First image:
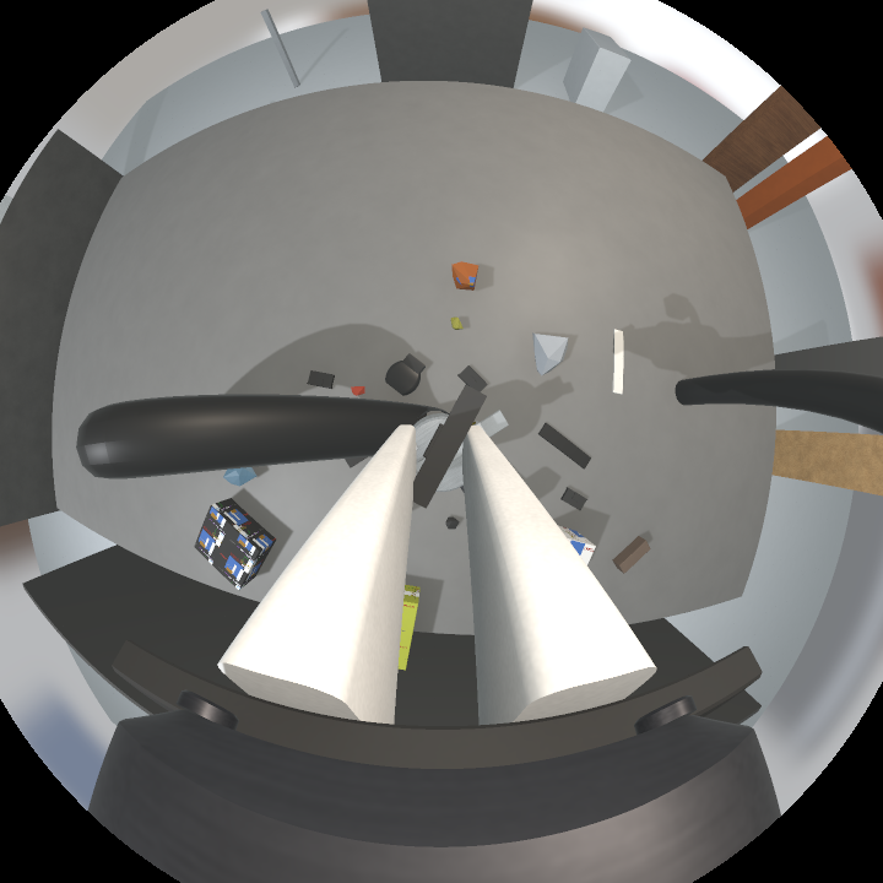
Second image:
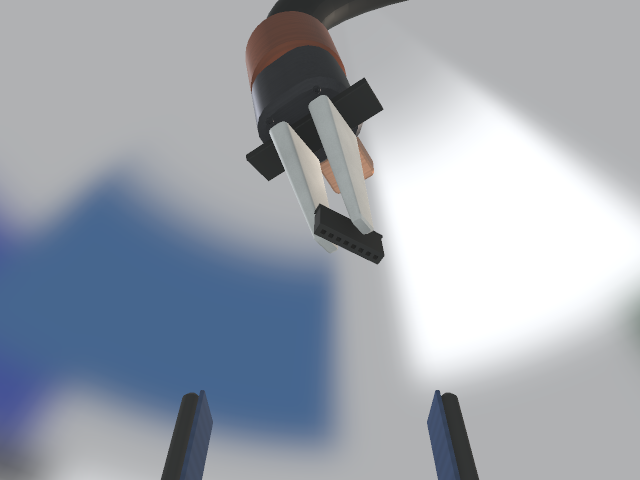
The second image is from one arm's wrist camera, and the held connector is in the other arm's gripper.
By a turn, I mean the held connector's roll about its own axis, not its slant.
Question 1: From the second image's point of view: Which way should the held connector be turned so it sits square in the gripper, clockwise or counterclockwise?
Clockwise

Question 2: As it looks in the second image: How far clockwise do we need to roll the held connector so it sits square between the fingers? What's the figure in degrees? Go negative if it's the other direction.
28

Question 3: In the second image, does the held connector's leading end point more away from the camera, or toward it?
Toward

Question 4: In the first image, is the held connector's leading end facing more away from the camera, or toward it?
Away
